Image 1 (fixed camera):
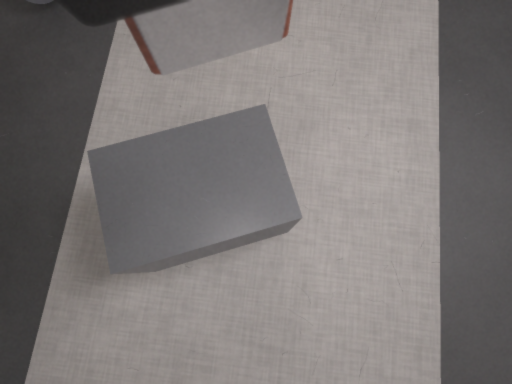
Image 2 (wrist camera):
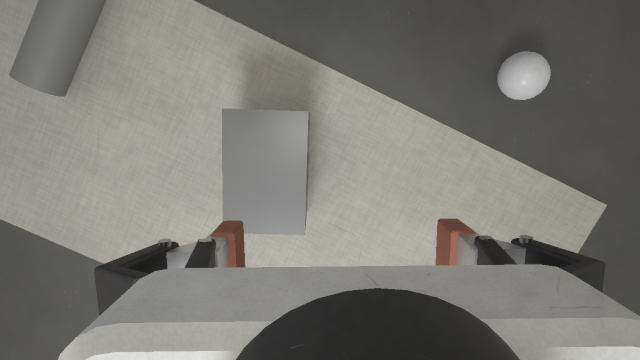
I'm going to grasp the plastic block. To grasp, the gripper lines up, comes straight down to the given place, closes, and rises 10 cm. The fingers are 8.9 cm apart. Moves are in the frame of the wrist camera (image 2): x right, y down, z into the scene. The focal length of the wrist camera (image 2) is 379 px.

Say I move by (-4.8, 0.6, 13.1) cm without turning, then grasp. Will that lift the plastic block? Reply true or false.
true

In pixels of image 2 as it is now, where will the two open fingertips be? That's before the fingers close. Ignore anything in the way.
(217, 226) and (327, 225)

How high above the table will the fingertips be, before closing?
3.0 cm

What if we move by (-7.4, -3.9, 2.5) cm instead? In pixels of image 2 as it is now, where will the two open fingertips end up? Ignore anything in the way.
(115, 166) and (282, 164)

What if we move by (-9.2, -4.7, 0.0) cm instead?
(47, 146) and (239, 145)

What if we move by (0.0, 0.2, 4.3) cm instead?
(259, 238) and (413, 237)

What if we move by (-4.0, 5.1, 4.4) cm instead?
(190, 322) and (343, 320)

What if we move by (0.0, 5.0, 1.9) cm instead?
(251, 339) and (424, 337)

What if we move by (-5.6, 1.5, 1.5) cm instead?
(139, 271) and (316, 269)
